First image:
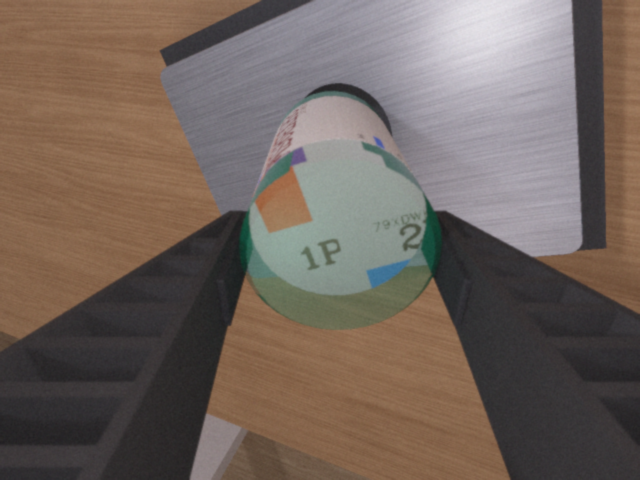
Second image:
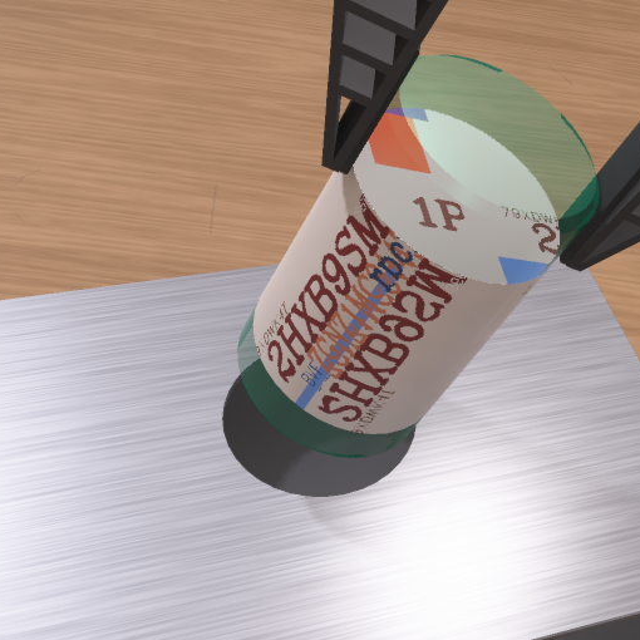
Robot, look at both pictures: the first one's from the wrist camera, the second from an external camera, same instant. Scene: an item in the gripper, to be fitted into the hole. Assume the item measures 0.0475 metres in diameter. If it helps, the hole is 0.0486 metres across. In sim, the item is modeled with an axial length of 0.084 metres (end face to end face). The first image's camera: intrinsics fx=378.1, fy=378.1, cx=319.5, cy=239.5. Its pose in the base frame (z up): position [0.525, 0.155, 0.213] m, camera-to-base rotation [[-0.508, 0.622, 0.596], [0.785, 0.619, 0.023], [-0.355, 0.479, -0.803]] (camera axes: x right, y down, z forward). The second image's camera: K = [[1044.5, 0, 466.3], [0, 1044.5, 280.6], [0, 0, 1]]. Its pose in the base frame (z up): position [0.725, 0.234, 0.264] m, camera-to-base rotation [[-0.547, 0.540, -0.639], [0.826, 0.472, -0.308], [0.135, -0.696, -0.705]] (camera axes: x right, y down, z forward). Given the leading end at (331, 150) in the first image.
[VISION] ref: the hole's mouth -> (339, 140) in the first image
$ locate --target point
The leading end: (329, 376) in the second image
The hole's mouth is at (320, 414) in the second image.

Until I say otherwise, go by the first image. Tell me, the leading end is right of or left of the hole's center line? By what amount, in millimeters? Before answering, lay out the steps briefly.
Leading end at (331, 150), hole at (339, 140)
Gap along the axis ≈ 15.4 mm
Pushed straight in, it lands at (342, 140)
Its miss has a component of 3.0 px right
Scale that way ≈ 2.1 px/mm
Offset = 3.0 / 2.1 = 1.4 mm
Answer: right, 1.4 mm
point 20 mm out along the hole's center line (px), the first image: (324, 152)
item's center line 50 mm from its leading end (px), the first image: (335, 199)
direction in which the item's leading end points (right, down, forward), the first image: [0.00, -0.51, 0.86]
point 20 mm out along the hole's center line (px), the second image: (323, 363)
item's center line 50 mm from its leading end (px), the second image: (422, 245)
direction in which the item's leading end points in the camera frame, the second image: [-0.48, 0.62, 0.63]
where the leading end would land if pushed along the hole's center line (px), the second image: (326, 414)
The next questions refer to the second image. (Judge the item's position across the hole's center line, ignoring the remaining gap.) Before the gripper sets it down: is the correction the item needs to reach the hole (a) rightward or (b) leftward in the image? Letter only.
b
